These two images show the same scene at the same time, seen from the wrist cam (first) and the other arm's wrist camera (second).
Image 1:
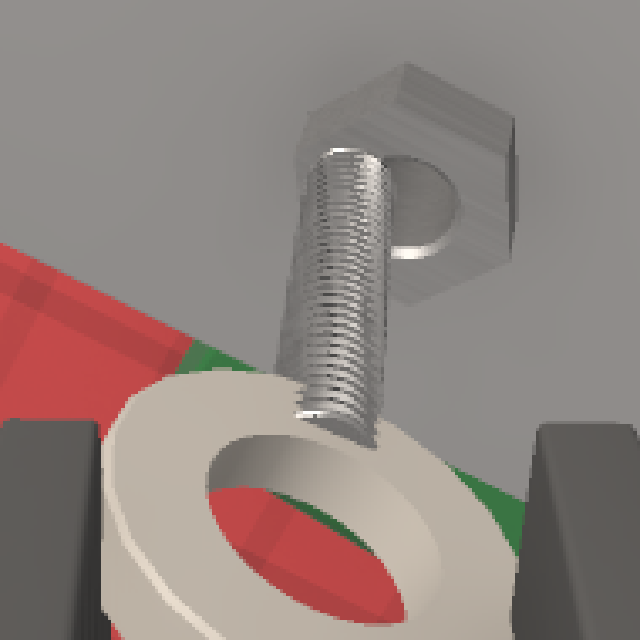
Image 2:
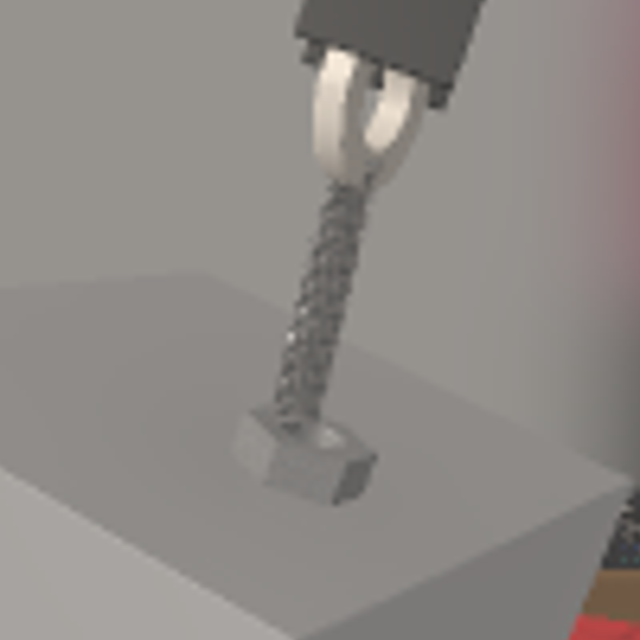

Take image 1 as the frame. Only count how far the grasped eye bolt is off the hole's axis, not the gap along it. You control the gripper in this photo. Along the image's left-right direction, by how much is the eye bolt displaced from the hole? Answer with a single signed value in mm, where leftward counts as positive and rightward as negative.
+4 mm

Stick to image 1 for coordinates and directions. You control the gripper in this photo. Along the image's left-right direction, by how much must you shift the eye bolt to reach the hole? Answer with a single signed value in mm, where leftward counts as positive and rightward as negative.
-4 mm

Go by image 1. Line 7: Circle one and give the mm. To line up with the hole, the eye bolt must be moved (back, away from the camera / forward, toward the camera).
Back, away from the camera, 2 mm

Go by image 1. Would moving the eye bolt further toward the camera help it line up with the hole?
No

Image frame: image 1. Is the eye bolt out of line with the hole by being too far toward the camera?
Yes

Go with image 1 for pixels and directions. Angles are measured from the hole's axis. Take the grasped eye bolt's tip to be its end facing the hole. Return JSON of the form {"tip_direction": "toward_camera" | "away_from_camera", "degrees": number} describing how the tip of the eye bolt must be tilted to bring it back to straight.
{"tip_direction": "toward_camera", "degrees": 7}

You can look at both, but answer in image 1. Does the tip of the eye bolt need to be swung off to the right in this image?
Yes.

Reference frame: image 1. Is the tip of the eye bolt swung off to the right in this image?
No.

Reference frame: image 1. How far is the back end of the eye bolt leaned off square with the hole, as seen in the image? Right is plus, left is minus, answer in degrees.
6°
